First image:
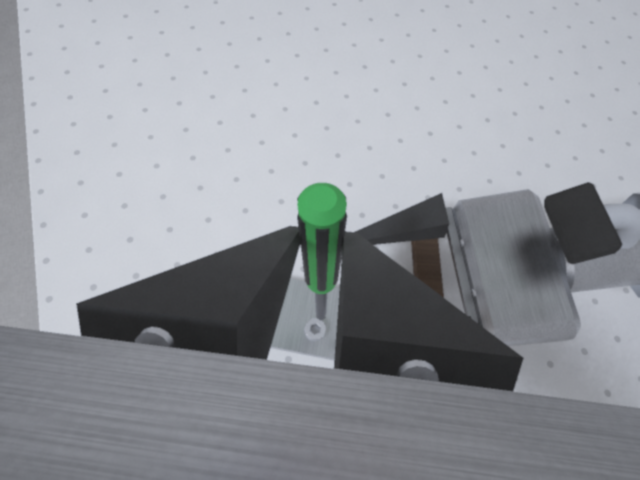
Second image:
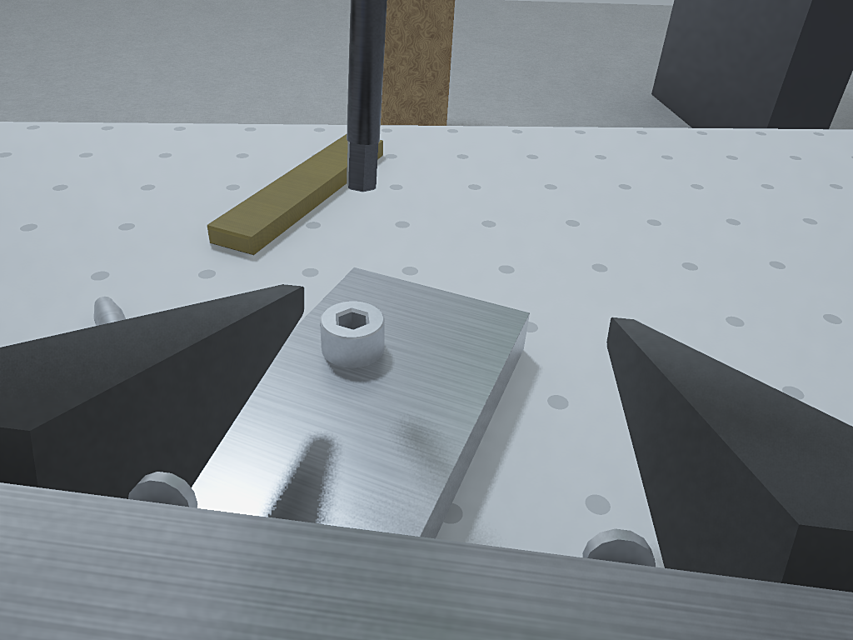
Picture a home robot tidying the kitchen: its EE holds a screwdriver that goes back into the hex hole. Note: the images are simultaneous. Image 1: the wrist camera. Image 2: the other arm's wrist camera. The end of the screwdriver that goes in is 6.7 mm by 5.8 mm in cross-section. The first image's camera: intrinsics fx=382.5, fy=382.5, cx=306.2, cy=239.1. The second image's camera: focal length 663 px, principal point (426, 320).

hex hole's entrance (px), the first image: (315, 328)
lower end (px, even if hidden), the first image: (321, 315)
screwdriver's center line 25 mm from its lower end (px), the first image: (321, 306)
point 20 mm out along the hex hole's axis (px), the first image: (317, 324)
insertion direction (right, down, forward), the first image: [-0.07, 0.38, 0.92]
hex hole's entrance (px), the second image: (352, 318)
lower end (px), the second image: (361, 187)
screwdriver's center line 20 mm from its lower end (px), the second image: (365, 88)
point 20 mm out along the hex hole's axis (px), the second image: (350, 246)
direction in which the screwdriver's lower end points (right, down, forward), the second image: [-0.09, 0.86, 0.51]
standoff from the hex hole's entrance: 35 mm
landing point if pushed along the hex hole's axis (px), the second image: (362, 321)
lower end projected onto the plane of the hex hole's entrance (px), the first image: (316, 324)
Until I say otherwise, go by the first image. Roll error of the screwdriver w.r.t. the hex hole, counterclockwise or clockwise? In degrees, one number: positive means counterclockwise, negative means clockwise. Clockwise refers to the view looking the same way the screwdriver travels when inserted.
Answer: +3
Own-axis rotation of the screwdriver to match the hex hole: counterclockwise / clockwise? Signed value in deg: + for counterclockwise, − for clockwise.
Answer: -3
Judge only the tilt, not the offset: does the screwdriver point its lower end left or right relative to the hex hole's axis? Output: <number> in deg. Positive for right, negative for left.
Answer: +6
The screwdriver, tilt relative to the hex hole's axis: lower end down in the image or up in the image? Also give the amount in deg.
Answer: 1° down
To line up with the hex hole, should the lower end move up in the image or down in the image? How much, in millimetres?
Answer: 3 mm down
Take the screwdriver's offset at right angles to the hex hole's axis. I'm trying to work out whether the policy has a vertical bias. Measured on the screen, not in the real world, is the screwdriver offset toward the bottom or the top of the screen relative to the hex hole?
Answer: Top
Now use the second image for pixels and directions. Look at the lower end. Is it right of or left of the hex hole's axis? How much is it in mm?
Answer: 2 mm right
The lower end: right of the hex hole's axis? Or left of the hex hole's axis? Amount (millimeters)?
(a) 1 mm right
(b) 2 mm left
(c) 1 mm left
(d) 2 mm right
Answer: d
